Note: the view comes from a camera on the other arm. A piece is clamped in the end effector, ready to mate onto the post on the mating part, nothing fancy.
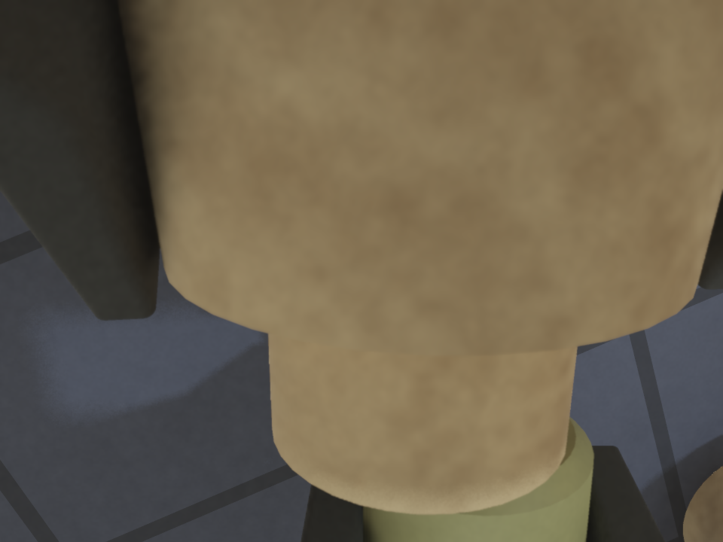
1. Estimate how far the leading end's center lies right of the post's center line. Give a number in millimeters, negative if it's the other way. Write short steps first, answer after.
Leading end at [417, 422], post at [474, 425]
Gap along the axis ≈ 0.6 mm
Pushed straight on, it lands at [417, 427]
Its miss has a component of 57.1 px left
Scale that way ≈ 9.02 px/mm
Offset = 57.1 / 9.02 = 6.3 mm
So: -6.3
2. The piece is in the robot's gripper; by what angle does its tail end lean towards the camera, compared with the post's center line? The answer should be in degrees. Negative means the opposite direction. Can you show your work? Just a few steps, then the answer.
If it were straight, the piece would be seen about 58° from end-on
It's seen about 59° from end-on
Its tail end leans 59 - 58 = 1° away from the camera, so its leading end points towards the camera
So: -1
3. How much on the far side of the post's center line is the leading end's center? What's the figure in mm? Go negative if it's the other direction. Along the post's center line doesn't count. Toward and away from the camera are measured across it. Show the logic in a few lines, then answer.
Leading end at [417, 422], post at [474, 425]
Gap along the axis ≈ 0.6 mm
Pushed straight on, it lands at [417, 427]
Its miss has a component of 5.2 px towards the camera
Scale that way ≈ 4.82 px/mm
Offset = 5.2 / 4.82 = 1.1 mm
So: -1.1
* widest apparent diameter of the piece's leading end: 293 px
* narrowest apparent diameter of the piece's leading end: 156 px
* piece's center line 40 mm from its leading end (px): [430, 45]
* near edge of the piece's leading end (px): [408, 515]
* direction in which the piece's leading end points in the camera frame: [0.00, 0.95, 0.32]
